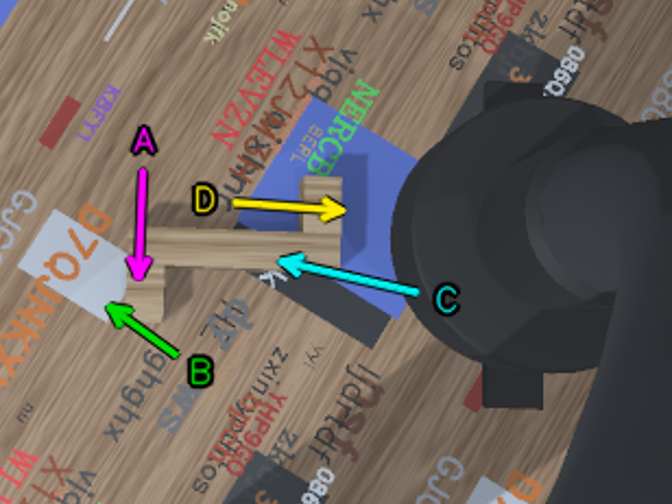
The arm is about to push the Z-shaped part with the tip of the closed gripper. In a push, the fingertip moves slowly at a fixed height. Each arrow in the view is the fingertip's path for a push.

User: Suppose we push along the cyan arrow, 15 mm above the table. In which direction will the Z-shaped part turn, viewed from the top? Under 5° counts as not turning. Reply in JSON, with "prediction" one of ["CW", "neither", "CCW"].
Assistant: {"prediction": "neither"}
